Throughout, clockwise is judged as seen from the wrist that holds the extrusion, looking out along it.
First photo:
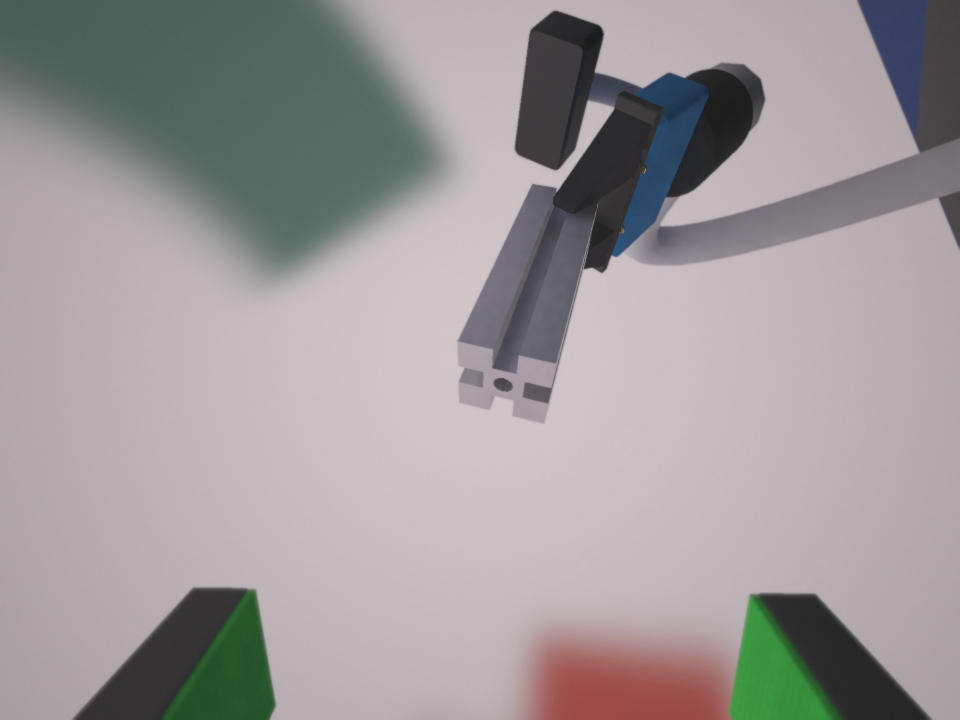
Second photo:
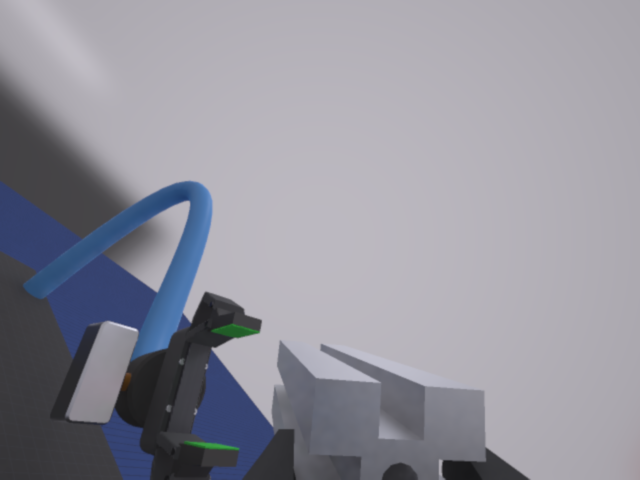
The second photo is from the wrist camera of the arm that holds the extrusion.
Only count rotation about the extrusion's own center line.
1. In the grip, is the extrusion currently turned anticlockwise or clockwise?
Clockwise
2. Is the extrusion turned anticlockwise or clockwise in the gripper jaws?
Clockwise
